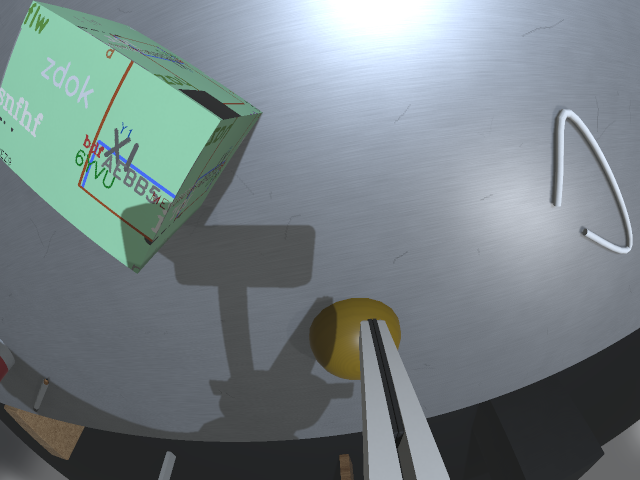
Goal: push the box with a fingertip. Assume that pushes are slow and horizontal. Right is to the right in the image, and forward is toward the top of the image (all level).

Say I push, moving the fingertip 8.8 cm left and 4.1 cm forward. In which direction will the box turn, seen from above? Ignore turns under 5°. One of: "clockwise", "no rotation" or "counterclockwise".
clockwise
